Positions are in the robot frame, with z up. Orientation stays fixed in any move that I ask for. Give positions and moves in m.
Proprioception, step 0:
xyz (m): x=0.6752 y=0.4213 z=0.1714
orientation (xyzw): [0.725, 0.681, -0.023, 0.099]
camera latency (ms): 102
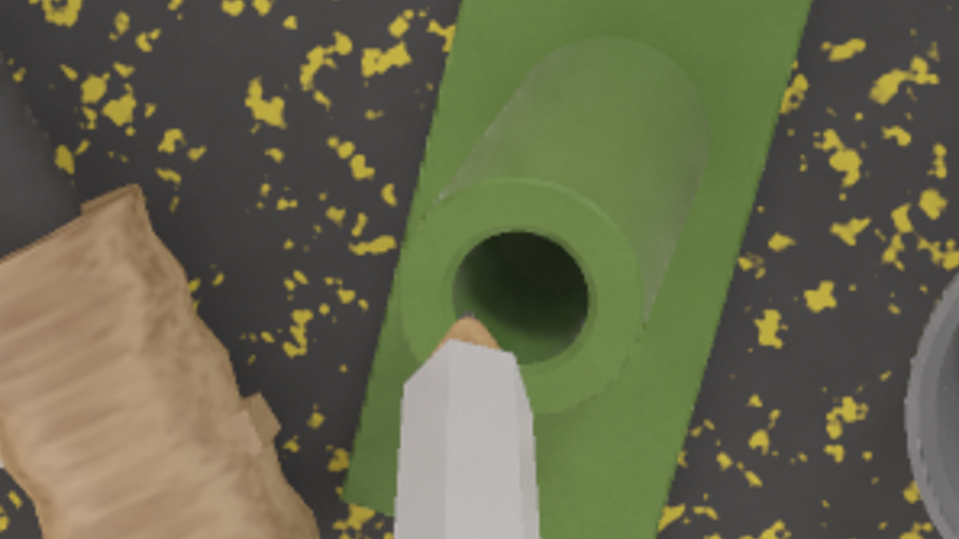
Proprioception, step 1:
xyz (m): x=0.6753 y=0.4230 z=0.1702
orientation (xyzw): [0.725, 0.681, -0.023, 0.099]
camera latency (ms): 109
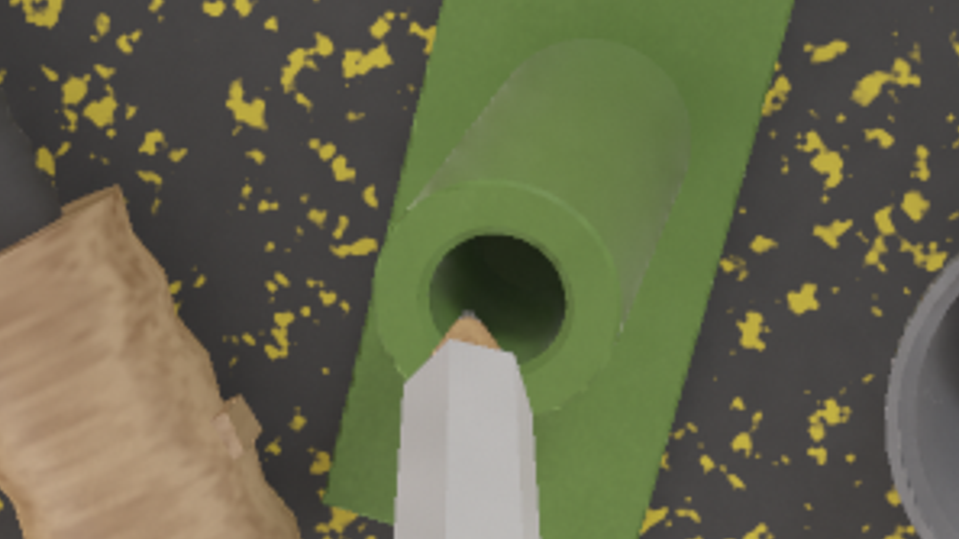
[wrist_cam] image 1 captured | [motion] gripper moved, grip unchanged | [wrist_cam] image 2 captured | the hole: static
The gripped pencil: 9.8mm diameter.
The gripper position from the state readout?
x=0.6753 y=0.4230 z=0.1702

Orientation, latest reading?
[0.725, 0.681, -0.023, 0.099]

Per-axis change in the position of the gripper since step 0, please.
x=0.0001 y=0.0017 z=-0.0012
